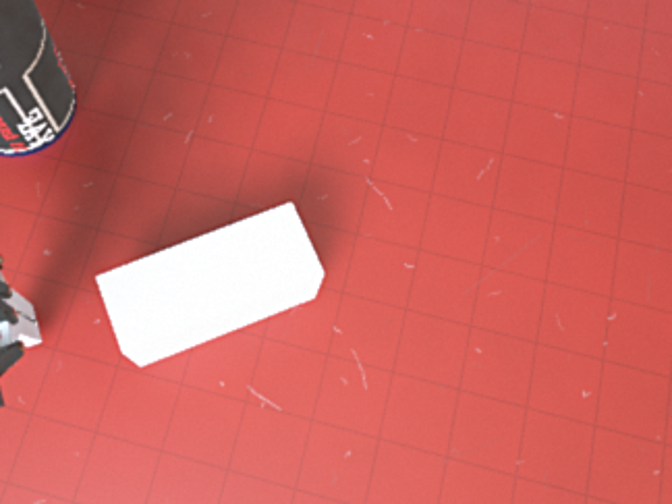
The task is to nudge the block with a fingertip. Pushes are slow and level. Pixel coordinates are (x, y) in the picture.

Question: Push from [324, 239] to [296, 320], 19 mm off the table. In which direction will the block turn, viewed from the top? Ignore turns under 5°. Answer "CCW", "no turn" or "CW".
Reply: CW
